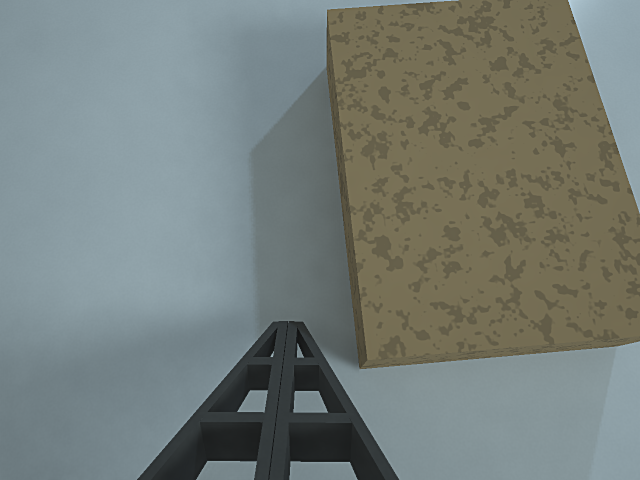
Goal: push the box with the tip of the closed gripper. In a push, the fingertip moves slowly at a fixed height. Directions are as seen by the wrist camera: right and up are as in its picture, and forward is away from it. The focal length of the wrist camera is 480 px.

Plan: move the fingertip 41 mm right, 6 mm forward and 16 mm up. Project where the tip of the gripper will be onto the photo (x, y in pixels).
[424, 272]

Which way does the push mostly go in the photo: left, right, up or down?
right

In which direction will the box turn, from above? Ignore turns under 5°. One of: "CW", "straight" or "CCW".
CCW

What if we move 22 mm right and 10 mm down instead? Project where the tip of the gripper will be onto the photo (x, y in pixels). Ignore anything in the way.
[363, 362]
